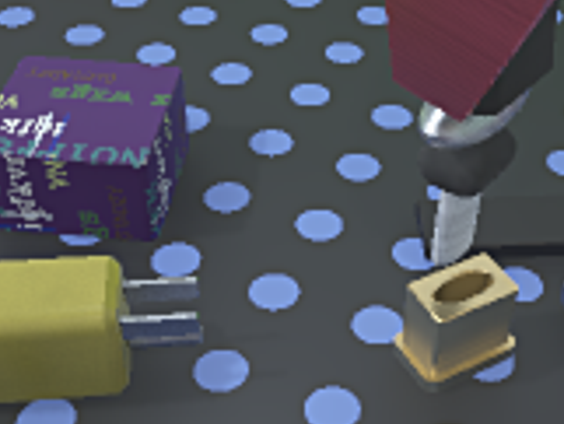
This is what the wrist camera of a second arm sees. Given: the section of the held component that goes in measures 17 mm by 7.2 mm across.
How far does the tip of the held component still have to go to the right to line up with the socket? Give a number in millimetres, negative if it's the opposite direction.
4.3
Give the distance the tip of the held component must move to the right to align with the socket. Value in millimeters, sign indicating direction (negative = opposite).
4.3
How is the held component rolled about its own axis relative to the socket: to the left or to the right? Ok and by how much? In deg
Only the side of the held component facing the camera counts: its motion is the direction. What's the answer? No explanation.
right, 25 degrees
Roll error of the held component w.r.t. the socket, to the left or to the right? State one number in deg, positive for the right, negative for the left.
25
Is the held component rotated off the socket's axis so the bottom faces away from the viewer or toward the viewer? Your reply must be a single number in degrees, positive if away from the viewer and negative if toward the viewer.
-5
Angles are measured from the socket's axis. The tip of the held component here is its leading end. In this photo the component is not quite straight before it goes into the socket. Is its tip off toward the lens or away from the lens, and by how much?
Toward the lens, 5°
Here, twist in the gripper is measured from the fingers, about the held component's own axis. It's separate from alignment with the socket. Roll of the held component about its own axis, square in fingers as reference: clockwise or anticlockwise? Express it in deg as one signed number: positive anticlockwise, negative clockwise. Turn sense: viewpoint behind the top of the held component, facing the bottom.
1
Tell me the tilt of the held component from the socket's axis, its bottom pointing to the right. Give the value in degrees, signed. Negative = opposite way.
-1
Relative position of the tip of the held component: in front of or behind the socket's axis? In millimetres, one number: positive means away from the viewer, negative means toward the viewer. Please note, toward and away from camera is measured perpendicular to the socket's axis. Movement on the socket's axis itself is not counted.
0.5
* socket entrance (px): (463,285)
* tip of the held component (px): (451,248)
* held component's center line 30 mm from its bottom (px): (469,145)
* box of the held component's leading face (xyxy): [431, 232, 471, 265]
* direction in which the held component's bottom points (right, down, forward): [-0.07, 0.77, 0.63]
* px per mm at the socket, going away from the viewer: 2.7
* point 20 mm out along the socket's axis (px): (473,226)
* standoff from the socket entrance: 11.7 mm
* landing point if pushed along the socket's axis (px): (447,281)
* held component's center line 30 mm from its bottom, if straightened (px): (465,150)
